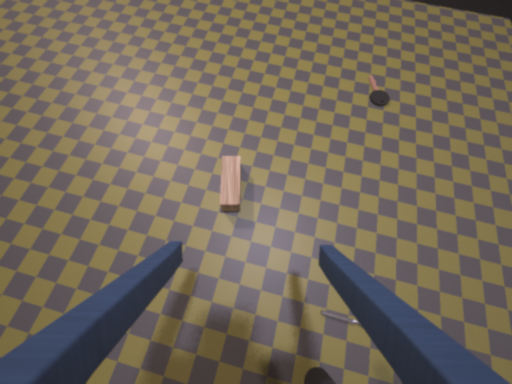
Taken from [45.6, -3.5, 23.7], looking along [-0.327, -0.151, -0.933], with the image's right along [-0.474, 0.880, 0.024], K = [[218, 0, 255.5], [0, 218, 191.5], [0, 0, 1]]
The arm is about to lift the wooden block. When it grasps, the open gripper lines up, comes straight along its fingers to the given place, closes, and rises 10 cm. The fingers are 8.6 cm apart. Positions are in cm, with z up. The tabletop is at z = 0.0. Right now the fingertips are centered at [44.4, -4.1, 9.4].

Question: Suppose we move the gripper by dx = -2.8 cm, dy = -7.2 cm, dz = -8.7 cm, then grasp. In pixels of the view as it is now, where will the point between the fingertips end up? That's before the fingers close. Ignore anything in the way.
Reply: [205, 205]

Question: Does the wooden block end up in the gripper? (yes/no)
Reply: no
